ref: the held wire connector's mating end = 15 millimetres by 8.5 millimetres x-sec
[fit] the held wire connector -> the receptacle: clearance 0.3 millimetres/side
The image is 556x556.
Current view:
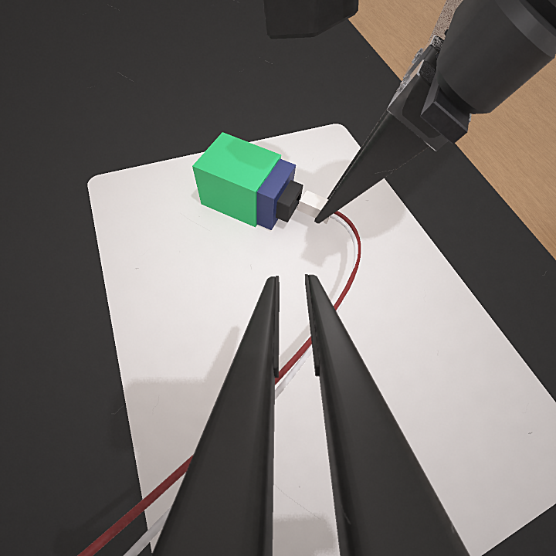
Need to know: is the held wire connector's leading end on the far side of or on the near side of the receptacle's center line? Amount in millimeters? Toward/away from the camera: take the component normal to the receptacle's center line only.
Can't tell exactly from this view: probably between 5.0 mm to the near side and 11.0 mm to the far side. A closer look or another angle would help.
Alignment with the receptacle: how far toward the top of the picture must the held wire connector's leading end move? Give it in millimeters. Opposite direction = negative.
-4.3
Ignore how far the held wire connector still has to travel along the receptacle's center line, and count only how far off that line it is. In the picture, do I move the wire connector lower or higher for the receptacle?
Move it lower in the picture.
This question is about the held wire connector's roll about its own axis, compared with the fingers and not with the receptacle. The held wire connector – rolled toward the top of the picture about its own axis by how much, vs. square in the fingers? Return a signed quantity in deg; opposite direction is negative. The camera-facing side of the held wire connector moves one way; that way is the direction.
+3
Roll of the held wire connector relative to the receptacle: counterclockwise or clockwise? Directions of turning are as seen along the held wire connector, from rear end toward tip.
clockwise
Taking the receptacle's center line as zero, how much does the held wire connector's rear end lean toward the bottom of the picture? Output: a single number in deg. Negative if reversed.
+2
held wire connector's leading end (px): (301, 199)
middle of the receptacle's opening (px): (295, 203)
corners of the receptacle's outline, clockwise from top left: (300, 192), (298, 201), (290, 215), (291, 207)
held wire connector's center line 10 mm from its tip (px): (313, 205)
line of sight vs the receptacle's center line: 79 degrees
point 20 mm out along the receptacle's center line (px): (320, 214)
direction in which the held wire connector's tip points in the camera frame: [-0.89, -0.43, 0.14]
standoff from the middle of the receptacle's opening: 2.0 mm
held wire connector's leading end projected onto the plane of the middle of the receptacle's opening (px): (299, 198)
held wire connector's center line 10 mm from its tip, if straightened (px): (313, 204)
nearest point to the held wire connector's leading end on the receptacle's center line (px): (298, 205)
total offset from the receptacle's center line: 7.5 mm
